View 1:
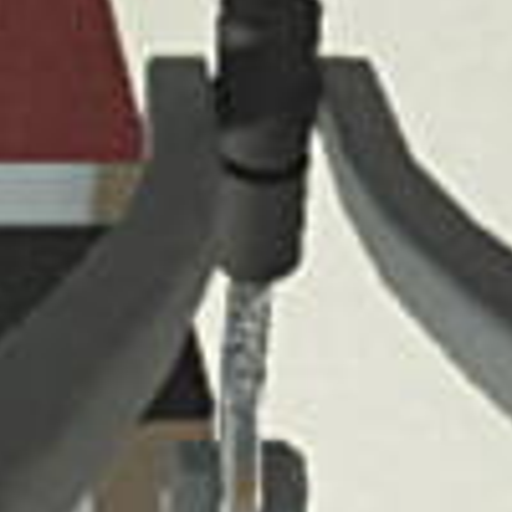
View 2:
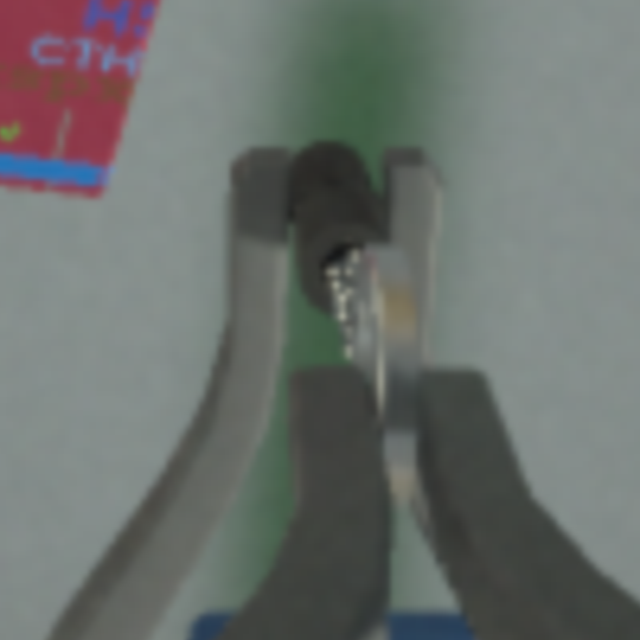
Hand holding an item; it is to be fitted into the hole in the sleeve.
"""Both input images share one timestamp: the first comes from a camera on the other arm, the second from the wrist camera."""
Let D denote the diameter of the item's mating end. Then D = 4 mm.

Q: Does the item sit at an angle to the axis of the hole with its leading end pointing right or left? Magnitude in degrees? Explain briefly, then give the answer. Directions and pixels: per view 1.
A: Leading end at [250, 284]
20 mm back along its center line: [235, 460]
If it were straight, that would be at [239, 459]
The difference has a component of 3.2 px left
At about 11.3 px/mm, that's 3.2 / 11.3 = 0.3 mm
Its back end leans asin(0.3 / 20) = 1° that way, so its leading end points right
=> Right, 1°

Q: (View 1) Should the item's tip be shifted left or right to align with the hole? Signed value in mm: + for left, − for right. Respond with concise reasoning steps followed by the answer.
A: Leading end at [250, 284], hole at [254, 249]
Gap along the axis ≈ 5.3 mm
Pushed straight in, it lands at [253, 234]
Its miss has a component of 1.7 px left
Scale that way ≈ 12.32 px/mm
Offset = 1.7 / 12.32 = 0.1 mm
=> -0.1

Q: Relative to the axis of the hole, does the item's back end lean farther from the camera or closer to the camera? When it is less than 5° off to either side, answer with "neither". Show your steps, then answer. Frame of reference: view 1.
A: Leading end at [250, 284]
20 mm back along its center line: [235, 460]
If it were straight, that would be at [239, 459]
The difference has a component of 0.5 px closer to the camera
At about 9.6 px/mm, that's 0.5 / 9.6 = 0.1 mm
Its back end leans asin(0.1 / 20) = 0° that way
=> neither

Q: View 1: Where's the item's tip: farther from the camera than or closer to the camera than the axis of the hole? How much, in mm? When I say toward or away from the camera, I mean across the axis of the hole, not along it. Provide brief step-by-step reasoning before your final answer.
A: View 1: leading end at [250, 284], hole at [254, 249]
View 2: leading end at [353, 275], hole at [348, 271]
Let g be the gap along the axis, d the offset away from view 1's camera, and s the offset to the right in view 1
s ≈ -0.1 mm
In view 1 it looks 2.8 mm out along the axis: 0.74 g - 0.67 d = 2.8
In view 2 it looks 0.4 mm out along the axis: 0.36 g - 0.92 d - 0.11 s = 0.4
Solving: g = 5.3 mm, d = 1.6 mm
=> Farther, 1.6 mm
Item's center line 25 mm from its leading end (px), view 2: [395, 423]
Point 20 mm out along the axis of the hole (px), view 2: [373, 378]
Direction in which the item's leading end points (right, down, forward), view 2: [-0.05, -0.20, 0.98]
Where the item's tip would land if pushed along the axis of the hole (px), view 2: [347, 251]
